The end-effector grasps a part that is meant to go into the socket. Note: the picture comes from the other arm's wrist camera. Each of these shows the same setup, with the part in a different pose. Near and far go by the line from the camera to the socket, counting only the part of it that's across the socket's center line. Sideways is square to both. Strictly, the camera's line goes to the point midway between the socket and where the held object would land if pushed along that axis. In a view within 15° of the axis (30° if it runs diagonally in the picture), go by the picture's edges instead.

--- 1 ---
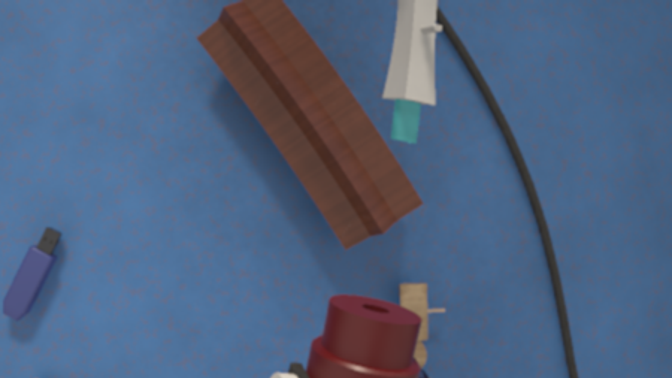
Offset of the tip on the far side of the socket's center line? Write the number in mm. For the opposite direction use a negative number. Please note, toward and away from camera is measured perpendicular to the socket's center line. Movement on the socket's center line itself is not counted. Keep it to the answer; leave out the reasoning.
0.0
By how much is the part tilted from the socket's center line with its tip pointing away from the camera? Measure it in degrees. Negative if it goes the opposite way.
0
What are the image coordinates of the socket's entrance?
(375, 308)
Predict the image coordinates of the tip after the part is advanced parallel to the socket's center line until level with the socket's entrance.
(375, 308)

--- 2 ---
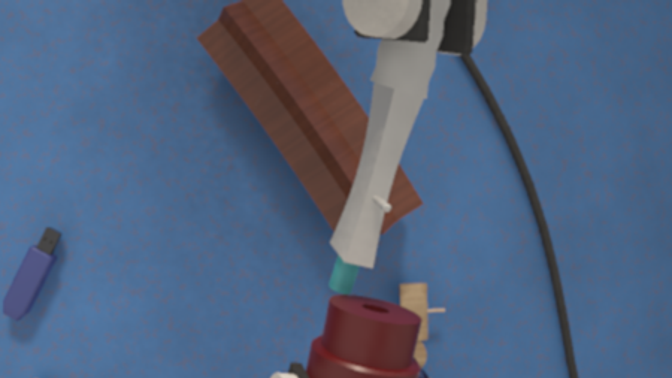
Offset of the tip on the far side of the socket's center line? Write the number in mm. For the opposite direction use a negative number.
5.2
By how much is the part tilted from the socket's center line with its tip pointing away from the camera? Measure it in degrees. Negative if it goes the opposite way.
7
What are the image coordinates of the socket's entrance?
(375, 308)
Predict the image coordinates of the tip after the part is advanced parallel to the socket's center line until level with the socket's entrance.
(339, 293)
